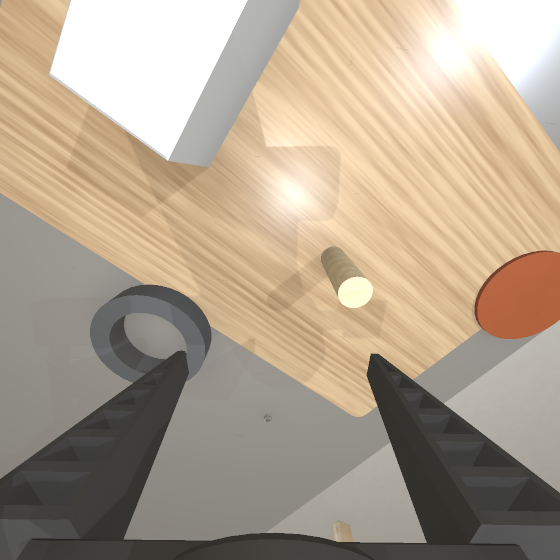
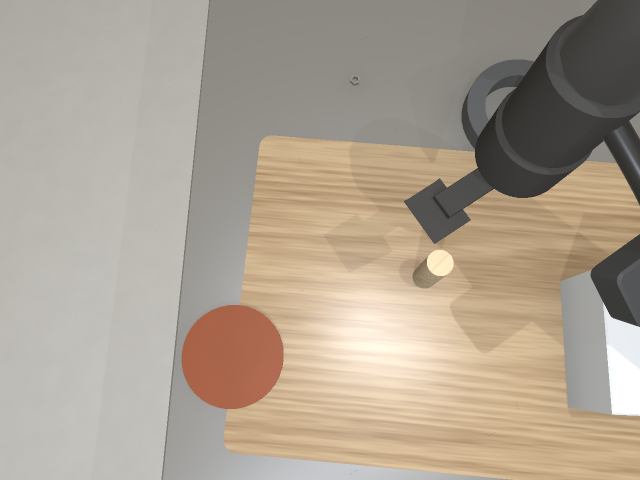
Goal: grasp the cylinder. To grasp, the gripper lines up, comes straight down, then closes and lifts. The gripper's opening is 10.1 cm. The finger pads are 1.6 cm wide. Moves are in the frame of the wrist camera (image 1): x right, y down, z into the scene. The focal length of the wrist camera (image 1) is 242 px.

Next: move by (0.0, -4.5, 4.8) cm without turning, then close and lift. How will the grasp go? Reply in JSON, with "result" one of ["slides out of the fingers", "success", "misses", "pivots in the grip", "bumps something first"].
{"result": "bumps something first"}

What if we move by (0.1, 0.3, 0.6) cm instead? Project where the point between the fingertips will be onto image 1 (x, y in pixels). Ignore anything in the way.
(279, 364)

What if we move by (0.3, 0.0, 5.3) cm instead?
(282, 339)

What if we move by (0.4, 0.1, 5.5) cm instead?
(283, 340)

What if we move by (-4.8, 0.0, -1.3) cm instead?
(182, 372)
